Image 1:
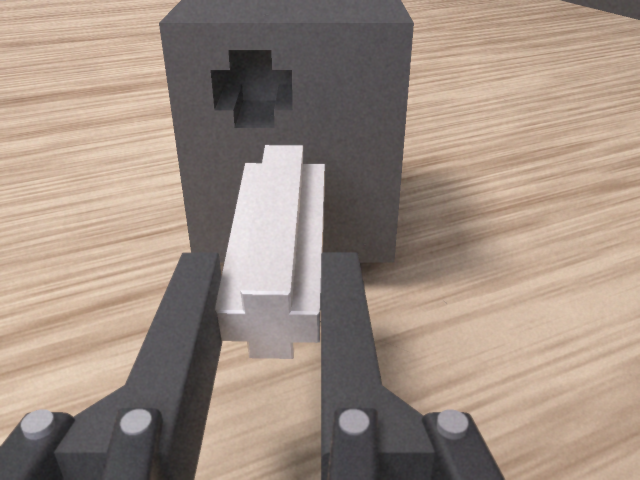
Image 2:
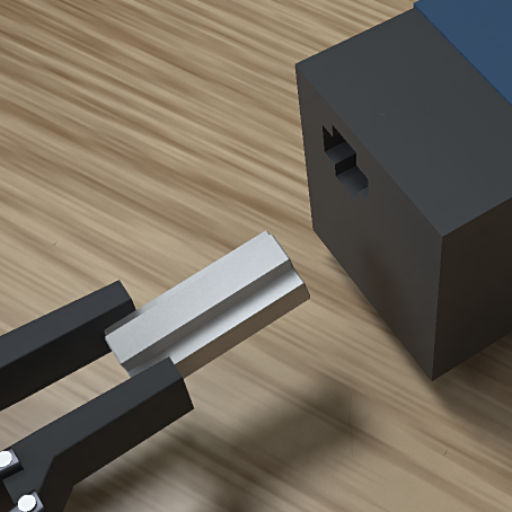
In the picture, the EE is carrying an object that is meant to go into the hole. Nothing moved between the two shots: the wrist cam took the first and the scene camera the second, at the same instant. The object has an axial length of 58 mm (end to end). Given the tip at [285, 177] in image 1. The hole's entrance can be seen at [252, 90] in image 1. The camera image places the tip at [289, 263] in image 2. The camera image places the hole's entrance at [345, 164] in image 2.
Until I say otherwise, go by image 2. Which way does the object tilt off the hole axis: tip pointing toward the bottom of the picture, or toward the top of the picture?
Up
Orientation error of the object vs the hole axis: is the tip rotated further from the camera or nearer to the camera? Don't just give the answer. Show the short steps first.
If it were straight, the object would be seen about 77° from end-on
It's seen about 85° from end-on
Its rear end leans 85 - 77 = 8° further from the camera, so its tip points nearer to the camera
Answer: Nearer
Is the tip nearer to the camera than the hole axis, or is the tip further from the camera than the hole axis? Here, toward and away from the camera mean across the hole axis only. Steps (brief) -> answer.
Image 2: tip at [289, 263], hole at [345, 164]
Image 1: tip at [285, 177], hole at [252, 90]
Let g be the gap along the axis, d the offset away from image 2's camera, and s the offset downward in image 2
s ≈ 18.8 mm
In image 2 it looks 29.8 mm out along the axis: 0.95 g + 0.31 d - 0.01 s = 29.8
In image 1 it looks 21.0 mm out along the axis: 0.34 g + 0.91 d + 0.23 s = 21.0
Solving: g = 29.1 mm, d = 7.4 mm
Answer: Further
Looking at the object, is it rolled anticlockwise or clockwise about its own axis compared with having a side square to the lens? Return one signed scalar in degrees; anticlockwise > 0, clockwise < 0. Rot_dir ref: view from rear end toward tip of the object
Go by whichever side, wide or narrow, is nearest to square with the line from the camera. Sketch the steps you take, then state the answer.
Across its tip, its midline runs from [271, 239] to [307, 288]
Square to the camera, that would run from [270, 233] to [308, 293]
So it's rolled about 31° anticlockwise
Answer: 31
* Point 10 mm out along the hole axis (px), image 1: [249, 101]
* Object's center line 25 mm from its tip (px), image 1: [279, 232]
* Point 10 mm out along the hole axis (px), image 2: [318, 179]
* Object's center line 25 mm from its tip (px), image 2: [220, 306]
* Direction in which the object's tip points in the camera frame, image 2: [0.82, -0.53, 0.19]
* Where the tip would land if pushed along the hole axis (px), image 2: [367, 221]
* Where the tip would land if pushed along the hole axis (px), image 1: [289, 138]
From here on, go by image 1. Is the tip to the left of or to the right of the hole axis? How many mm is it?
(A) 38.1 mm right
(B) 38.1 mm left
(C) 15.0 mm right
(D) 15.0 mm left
C
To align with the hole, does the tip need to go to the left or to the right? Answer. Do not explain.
Left
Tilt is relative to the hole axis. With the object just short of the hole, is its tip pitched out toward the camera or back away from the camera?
Out toward the camera
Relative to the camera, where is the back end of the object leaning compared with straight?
Away from the camera
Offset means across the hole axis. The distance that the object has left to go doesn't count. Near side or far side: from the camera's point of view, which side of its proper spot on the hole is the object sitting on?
Far side
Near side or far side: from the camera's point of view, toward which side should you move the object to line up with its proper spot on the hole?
Near side
